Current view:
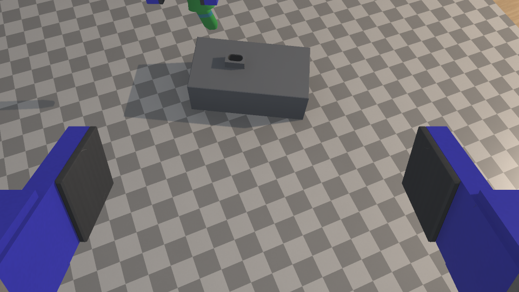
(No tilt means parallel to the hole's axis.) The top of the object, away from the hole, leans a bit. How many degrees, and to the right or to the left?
20° to the left
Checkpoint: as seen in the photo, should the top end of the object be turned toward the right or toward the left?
right
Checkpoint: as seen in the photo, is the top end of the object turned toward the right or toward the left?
left
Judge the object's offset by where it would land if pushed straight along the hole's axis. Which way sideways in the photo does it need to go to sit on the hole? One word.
right
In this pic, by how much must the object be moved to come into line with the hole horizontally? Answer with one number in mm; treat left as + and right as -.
-11 mm
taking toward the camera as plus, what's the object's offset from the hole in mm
+1 mm
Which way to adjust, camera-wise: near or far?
Far.
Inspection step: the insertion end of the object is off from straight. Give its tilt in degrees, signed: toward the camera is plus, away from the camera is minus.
6°
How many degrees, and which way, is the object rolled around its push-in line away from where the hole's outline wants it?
10° clockwise.
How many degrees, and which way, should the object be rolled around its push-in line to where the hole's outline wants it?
10° counterclockwise.
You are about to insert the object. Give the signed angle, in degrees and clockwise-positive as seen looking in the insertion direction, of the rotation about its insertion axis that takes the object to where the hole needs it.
-10°
